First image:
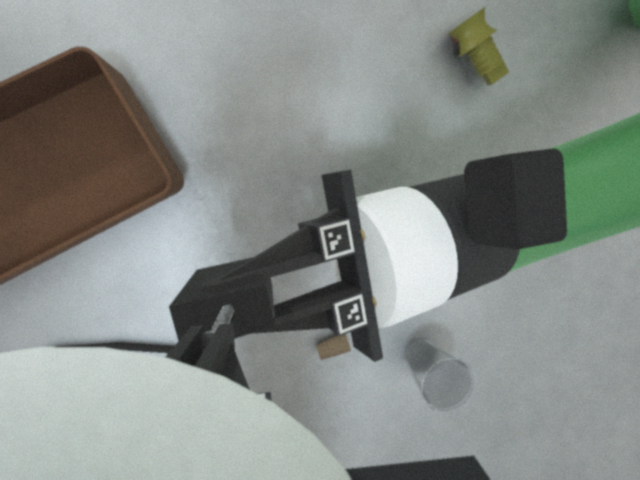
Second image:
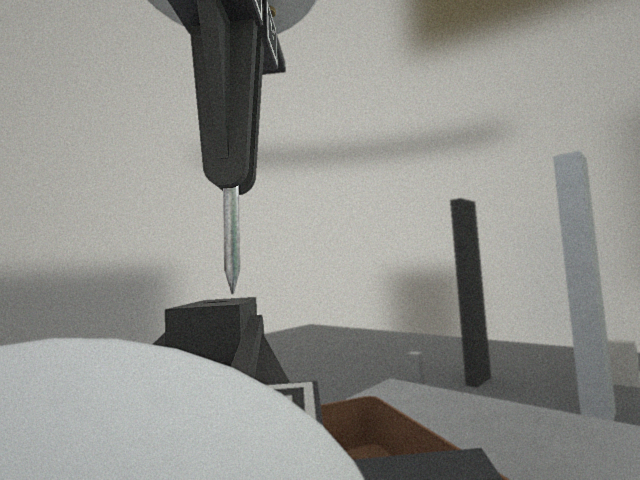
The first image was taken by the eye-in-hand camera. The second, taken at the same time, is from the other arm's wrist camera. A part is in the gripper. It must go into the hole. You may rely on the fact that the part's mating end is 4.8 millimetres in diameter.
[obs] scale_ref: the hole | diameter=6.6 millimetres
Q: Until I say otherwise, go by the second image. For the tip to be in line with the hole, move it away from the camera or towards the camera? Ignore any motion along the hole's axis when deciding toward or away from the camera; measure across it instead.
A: Away

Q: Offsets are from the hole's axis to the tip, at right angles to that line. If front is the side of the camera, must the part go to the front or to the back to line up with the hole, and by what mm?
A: To the back, 4.3 mm.

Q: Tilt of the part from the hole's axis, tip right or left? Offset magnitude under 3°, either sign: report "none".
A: none

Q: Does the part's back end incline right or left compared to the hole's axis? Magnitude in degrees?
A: 1° right

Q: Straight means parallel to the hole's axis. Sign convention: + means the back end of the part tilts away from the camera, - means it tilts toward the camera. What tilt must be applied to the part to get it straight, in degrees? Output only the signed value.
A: -3

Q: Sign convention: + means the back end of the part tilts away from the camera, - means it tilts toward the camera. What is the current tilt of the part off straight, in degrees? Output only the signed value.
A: +3
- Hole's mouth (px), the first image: (225, 317)
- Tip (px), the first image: (230, 304)
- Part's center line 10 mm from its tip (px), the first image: (226, 313)
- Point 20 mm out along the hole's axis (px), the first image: (219, 338)
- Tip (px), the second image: (232, 294)
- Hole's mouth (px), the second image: (216, 302)
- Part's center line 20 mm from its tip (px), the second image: (231, 227)
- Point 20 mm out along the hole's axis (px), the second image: (214, 236)
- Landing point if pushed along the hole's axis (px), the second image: (232, 301)
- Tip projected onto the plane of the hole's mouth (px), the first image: (230, 303)
